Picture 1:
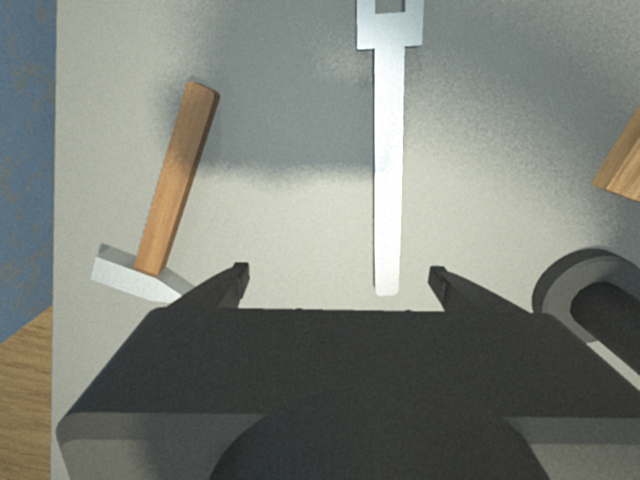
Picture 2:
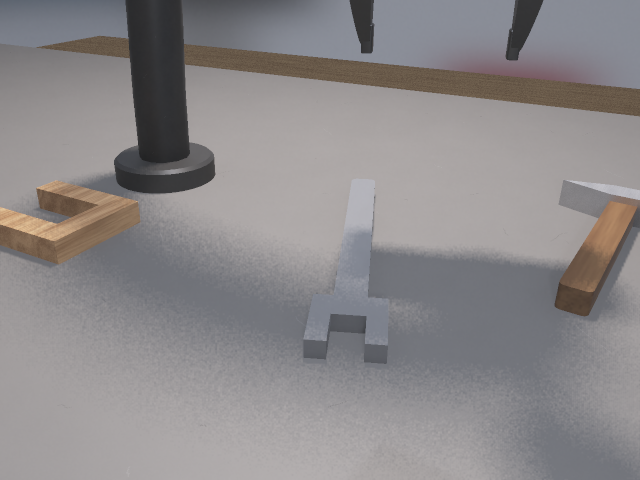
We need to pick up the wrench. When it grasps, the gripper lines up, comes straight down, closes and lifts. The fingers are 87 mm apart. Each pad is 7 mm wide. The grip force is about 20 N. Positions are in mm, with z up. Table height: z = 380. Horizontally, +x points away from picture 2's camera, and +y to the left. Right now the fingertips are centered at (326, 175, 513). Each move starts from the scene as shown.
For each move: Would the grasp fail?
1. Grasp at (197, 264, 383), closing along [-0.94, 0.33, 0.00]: Yes
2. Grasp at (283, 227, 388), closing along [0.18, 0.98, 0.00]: No
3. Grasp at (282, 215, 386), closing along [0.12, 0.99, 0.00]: No
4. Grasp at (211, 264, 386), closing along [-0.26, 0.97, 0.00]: Yes
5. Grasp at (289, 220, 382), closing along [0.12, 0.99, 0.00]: No
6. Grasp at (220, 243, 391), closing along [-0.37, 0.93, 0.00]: Yes
